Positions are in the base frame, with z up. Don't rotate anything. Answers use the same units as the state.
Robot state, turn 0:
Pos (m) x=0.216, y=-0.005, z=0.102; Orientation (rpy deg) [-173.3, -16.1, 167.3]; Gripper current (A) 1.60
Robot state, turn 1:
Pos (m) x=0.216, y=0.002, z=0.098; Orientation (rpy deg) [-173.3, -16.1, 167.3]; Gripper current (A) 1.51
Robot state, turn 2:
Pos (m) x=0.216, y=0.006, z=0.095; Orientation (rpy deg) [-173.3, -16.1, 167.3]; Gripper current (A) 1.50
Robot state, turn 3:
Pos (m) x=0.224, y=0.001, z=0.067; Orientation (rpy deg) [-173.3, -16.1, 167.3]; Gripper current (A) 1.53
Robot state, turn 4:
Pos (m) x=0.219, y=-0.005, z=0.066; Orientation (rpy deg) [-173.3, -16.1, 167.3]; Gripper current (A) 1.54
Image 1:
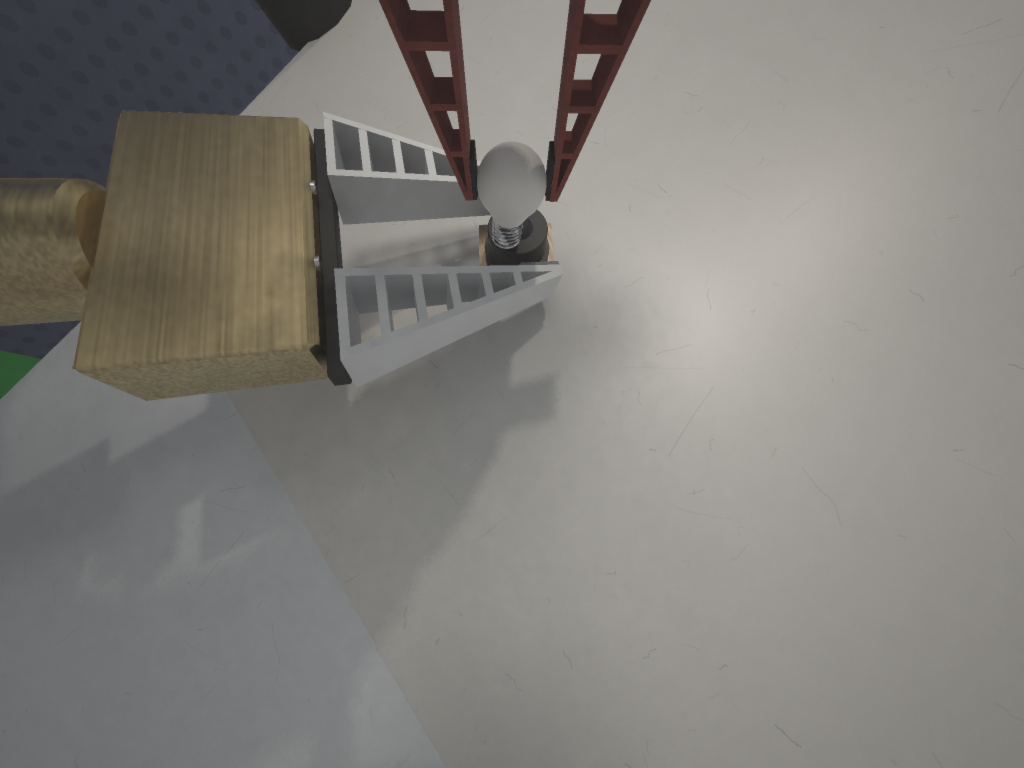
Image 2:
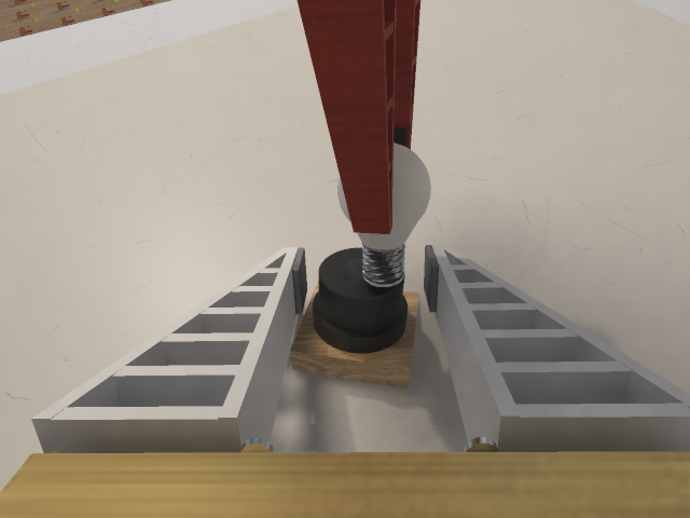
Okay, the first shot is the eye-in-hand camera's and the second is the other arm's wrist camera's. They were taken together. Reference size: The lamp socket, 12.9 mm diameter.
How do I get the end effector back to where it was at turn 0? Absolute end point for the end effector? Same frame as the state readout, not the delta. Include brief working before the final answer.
Now at x=0.219, y=-0.005, z=0.066
Move by x=-0.003, y=0.000, z=0.036
x: 0.219 - 0.003 = 0.216
y: -0.005 + 0.000 = -0.005
z: 0.066 + 0.036 = 0.102
So: x=0.216, y=-0.005, z=0.102
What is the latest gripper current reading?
1.54 A
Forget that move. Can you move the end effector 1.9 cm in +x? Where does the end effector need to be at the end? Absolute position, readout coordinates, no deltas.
x=0.238, y=-0.005, z=0.066
